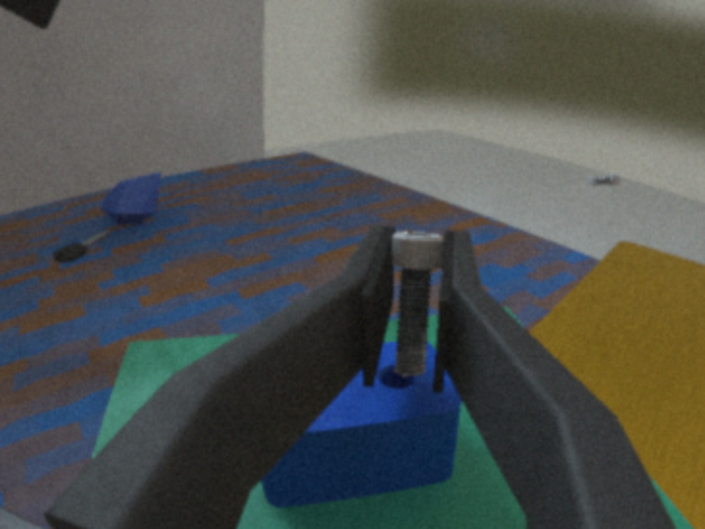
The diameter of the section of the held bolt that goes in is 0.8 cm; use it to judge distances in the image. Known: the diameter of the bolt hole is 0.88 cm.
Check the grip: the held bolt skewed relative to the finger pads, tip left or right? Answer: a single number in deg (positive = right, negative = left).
0
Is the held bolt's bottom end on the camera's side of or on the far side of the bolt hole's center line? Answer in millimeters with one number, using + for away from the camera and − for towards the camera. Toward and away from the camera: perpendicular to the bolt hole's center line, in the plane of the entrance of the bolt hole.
-3.8
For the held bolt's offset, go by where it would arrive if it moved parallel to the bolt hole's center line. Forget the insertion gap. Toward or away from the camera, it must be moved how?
Away from the camera
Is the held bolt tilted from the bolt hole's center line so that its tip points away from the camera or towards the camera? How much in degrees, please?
16° towards
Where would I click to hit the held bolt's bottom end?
[409, 371]
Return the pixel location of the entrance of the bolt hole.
[397, 376]
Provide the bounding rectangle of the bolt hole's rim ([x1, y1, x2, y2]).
[381, 366, 414, 386]
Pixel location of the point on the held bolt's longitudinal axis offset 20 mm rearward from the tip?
[414, 294]
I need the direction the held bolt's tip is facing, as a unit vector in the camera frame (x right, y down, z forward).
[-0.07, 0.99, 0.14]
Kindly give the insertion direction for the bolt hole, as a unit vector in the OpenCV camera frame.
[-0.07, 0.91, 0.41]
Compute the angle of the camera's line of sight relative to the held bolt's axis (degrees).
69
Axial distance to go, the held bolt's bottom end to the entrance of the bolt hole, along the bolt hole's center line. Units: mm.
4.7 mm
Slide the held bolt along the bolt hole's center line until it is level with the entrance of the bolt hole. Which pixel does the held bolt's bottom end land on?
[409, 385]
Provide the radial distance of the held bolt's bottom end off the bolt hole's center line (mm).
4.9
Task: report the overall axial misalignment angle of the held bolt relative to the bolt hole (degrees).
16
